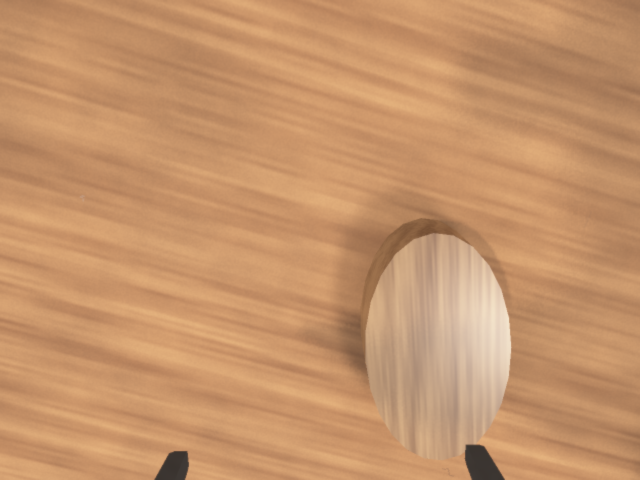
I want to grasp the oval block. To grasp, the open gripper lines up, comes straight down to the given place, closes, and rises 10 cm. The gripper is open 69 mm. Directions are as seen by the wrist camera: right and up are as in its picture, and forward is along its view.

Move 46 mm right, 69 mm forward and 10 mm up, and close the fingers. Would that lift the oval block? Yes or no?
Yes
